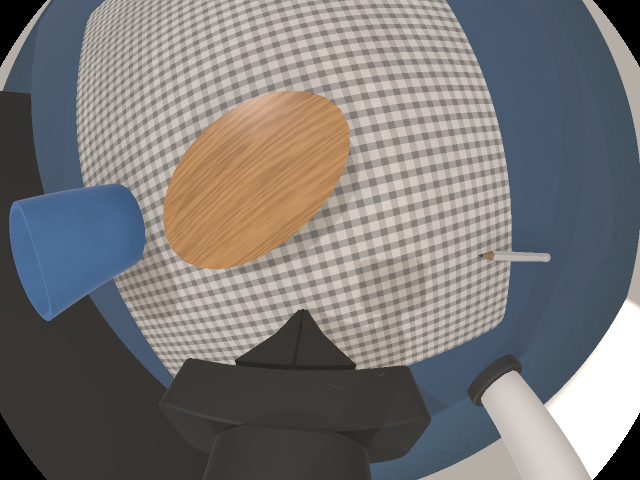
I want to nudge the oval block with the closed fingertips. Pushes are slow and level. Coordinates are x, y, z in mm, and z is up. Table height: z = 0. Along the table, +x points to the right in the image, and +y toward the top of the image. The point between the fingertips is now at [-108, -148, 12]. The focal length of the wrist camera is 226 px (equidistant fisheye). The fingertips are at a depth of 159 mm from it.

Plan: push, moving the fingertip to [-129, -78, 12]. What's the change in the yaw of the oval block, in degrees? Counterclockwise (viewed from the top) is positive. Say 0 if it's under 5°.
0

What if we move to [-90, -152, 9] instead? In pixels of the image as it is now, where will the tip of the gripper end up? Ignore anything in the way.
[327, 315]

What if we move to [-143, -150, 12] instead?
[257, 313]

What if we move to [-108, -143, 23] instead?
[302, 315]

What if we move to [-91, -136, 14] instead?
[327, 300]
